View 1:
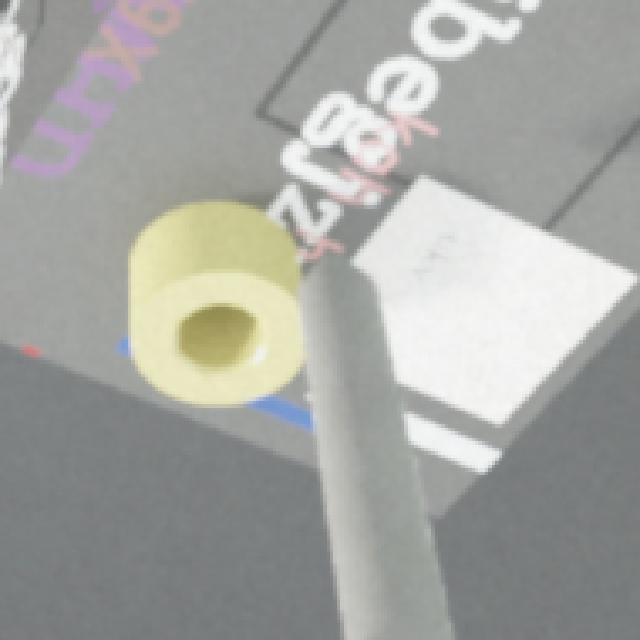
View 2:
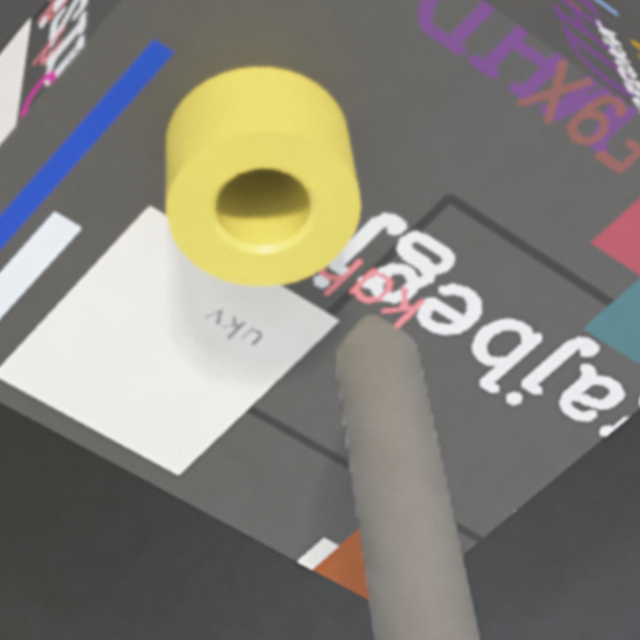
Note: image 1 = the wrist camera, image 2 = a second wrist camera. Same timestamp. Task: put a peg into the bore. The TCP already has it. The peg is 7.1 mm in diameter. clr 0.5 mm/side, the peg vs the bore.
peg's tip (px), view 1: [332, 263]
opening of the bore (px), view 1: [220, 340]
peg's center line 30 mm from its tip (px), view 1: [382, 547]
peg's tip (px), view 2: [371, 324]
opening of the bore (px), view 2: [263, 210]
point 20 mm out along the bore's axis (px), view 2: [279, 376]
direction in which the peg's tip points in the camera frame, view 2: [-0.01, -0.49, 0.87]
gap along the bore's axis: 2.0 mm
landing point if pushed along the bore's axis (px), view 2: [368, 309]
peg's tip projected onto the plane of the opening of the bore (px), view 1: [329, 248]

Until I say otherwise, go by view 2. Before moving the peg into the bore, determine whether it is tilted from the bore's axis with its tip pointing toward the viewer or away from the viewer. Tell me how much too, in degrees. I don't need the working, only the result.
0°

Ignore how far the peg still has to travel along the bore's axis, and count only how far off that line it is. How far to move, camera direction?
12.2 mm toward the camera.

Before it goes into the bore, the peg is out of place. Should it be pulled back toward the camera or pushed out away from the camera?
Pulled back

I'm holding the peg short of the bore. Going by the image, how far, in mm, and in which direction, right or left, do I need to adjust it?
7.8 mm, left

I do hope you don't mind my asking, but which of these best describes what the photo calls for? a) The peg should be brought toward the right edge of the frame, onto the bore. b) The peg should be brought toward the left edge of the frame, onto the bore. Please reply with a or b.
b
